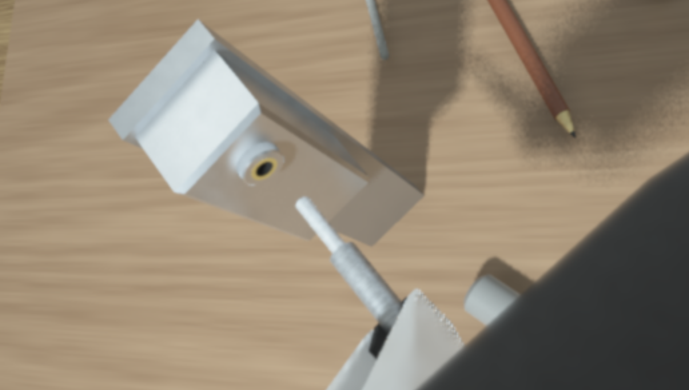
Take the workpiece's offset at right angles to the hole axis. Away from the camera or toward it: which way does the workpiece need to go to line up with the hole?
toward

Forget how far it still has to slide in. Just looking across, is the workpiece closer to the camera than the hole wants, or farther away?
farther away

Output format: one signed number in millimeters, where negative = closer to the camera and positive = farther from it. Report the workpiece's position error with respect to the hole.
7

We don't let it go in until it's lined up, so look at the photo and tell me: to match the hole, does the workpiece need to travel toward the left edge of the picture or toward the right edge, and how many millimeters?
Toward the left edge, 2 mm

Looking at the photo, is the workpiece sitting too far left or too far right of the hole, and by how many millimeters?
Too far right, 2 mm

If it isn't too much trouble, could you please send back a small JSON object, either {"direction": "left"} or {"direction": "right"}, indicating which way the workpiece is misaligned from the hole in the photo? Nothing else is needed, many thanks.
{"direction": "right"}
